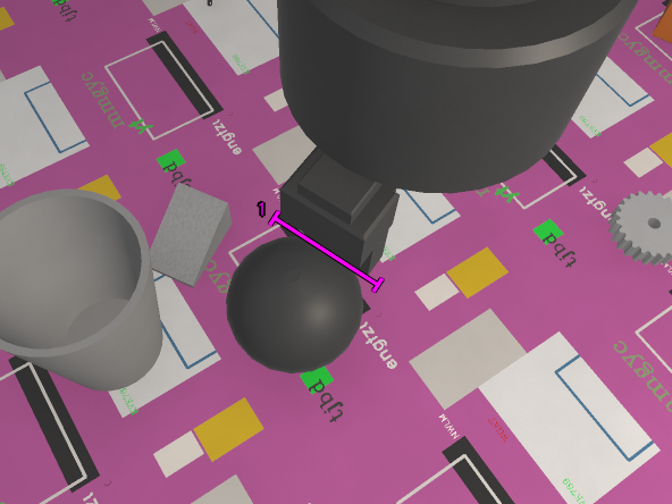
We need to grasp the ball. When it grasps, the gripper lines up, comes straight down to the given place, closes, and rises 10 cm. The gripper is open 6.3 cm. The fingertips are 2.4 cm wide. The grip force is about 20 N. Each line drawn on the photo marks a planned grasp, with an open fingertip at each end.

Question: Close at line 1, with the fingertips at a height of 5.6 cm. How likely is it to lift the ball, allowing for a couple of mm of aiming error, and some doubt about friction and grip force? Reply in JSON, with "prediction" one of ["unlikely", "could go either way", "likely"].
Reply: {"prediction": "unlikely"}
